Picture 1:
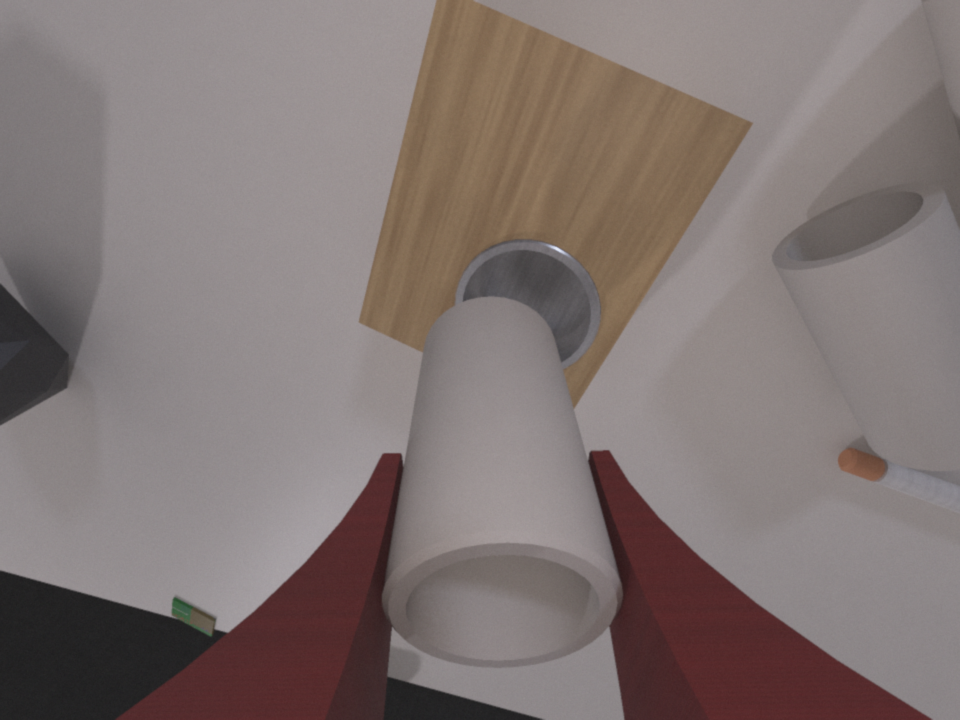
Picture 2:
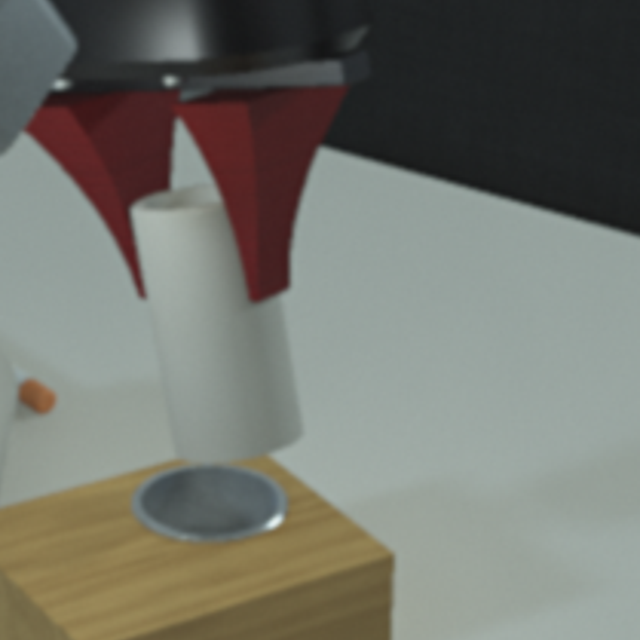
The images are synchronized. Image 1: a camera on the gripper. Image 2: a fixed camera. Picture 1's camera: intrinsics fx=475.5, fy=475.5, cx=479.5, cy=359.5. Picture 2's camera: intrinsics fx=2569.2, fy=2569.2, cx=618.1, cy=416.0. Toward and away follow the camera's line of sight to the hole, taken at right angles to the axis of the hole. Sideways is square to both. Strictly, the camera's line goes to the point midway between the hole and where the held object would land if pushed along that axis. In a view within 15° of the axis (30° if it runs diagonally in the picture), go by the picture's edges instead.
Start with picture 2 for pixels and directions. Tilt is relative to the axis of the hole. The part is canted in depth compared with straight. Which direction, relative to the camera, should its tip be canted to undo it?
Away from the camera

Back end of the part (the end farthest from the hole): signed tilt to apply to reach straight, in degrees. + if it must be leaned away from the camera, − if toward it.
-12°

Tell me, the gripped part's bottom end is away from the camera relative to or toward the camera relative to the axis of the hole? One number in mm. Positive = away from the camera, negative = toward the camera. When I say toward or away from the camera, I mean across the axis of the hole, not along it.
0

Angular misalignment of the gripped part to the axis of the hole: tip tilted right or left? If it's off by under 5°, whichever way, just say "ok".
Right

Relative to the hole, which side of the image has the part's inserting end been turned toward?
Right
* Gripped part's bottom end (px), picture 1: (489, 356)
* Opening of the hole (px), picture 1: (524, 313)
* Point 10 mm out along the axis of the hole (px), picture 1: (516, 330)
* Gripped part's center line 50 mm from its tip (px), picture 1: (499, 543)
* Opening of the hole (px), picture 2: (210, 499)
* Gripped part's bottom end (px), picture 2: (239, 442)
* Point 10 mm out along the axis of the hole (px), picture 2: (210, 463)
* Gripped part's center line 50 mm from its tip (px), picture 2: (204, 239)
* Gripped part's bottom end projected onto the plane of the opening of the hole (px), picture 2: (239, 499)
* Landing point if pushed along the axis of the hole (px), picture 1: (504, 328)
